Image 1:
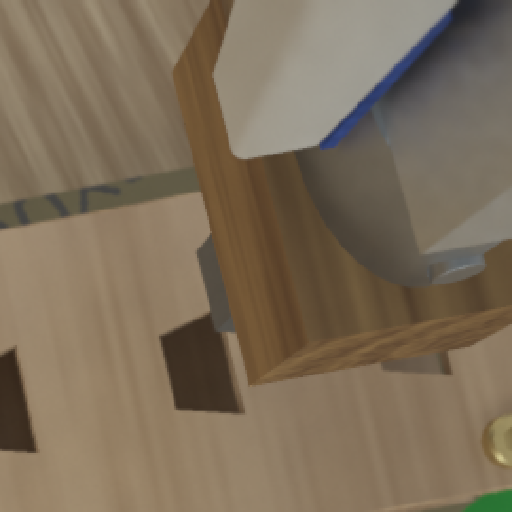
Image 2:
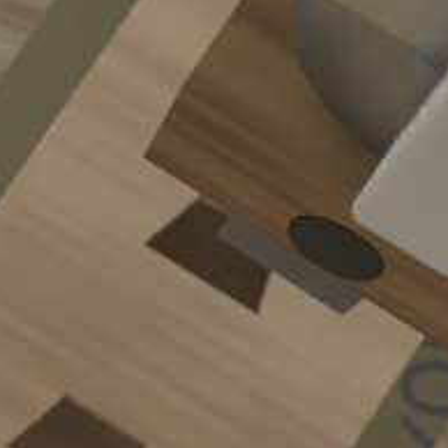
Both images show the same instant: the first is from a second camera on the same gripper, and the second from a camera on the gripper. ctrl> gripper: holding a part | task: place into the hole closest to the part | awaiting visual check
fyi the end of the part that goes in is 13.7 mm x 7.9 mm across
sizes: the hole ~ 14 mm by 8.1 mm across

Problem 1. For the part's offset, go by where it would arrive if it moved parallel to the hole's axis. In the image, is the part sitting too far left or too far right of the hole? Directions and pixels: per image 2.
Right
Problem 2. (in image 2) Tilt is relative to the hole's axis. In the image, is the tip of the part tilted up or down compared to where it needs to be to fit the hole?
up
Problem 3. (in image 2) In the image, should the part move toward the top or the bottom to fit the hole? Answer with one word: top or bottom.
top
